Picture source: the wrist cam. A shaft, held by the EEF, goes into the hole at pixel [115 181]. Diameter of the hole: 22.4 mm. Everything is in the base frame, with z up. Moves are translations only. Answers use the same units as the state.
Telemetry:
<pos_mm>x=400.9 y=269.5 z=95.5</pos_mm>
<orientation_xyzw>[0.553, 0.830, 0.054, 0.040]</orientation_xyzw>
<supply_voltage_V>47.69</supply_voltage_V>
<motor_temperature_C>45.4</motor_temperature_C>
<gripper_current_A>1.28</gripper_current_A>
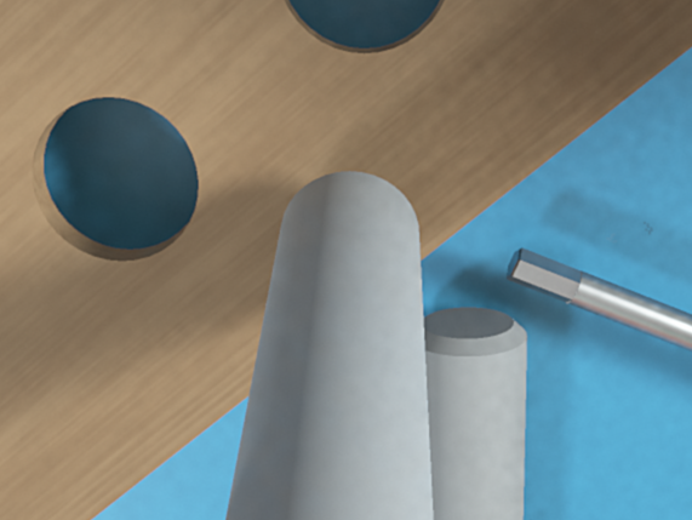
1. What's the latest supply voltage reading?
47.69 V
